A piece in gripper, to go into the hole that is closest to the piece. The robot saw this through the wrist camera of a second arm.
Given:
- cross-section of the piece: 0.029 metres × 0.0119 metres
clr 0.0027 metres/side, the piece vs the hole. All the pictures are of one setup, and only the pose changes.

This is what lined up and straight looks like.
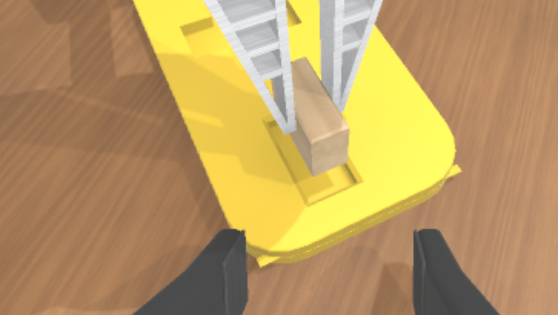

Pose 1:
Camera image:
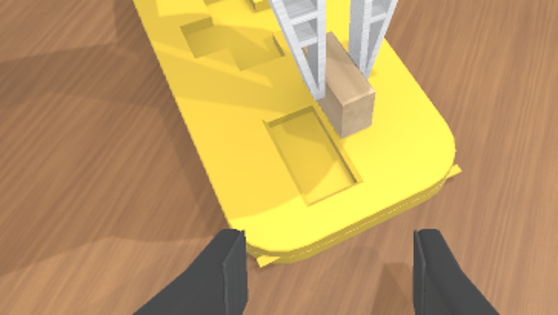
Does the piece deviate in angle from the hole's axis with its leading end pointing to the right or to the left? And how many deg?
0°
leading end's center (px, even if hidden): [336, 103]
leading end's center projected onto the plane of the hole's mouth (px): [336, 103]

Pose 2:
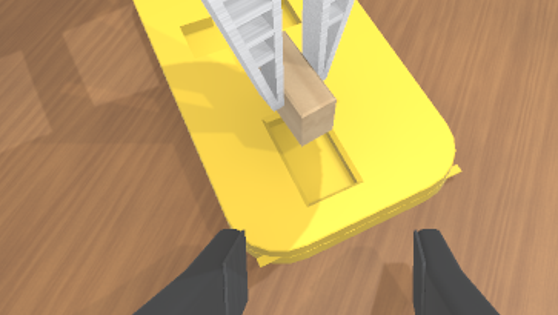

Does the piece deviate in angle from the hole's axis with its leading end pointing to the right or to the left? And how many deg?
left, 2°
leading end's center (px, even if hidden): [293, 105]
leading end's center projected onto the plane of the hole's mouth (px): [294, 119]

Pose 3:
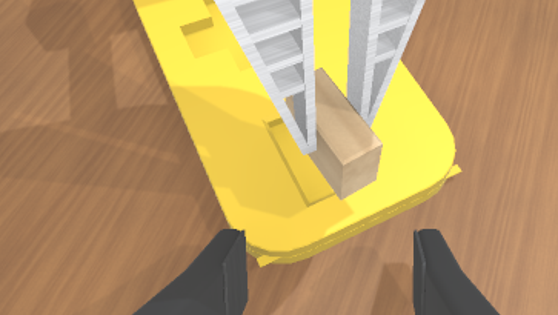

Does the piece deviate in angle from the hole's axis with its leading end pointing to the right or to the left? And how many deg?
left, 1°
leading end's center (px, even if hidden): [330, 153]
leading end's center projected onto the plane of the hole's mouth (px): [330, 185]

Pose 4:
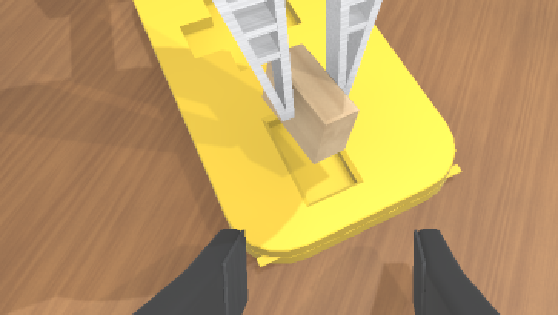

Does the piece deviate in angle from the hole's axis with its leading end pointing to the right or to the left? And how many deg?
left, 11°
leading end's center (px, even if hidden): [302, 124]
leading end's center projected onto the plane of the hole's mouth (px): [304, 145]
